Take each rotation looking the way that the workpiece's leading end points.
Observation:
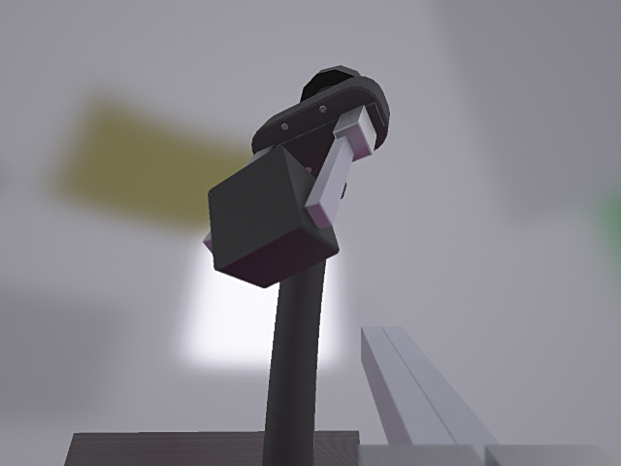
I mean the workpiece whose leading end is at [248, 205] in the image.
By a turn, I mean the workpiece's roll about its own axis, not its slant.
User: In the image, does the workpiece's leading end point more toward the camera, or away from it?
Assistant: toward

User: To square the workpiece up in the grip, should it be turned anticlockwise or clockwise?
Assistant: anticlockwise

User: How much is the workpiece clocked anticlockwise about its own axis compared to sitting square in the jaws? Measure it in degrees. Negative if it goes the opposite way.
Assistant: -12
